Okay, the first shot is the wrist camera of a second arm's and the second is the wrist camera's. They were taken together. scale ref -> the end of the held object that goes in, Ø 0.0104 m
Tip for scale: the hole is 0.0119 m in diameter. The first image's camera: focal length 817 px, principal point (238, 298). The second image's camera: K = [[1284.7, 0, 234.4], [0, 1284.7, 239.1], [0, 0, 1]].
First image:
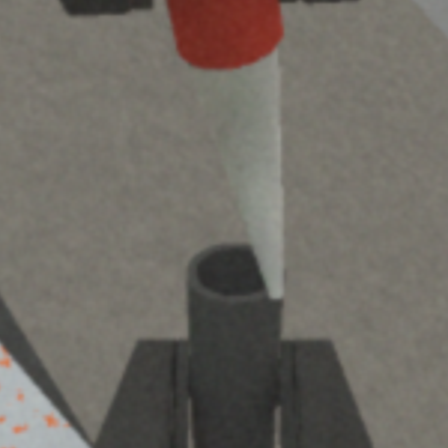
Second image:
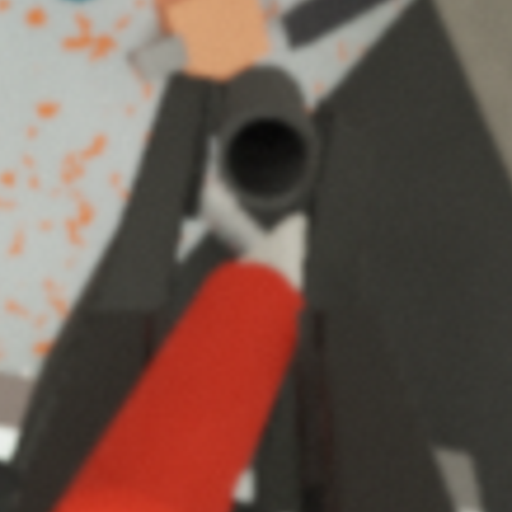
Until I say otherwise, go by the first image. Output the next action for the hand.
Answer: Tilt the held object's tail end 10° to the right and 2° further from the camera, pivoting on its tip. Move the held object 6 mm to the left and 8 mm further from the camera. Then push it straight in.
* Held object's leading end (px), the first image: (276, 294)
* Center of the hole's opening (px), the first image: (235, 271)
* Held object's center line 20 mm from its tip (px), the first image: (254, 174)
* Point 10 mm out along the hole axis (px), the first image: (236, 215)
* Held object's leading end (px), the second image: (297, 221)
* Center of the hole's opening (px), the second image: (267, 158)
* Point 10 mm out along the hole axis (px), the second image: (268, 175)
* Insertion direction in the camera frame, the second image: [0.00, -0.29, 0.96]
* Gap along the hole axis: 2 mm
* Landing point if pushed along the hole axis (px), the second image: (296, 218)
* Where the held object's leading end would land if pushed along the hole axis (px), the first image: (276, 304)

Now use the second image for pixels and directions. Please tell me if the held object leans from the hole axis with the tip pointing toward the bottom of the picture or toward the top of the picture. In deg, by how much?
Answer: 0°
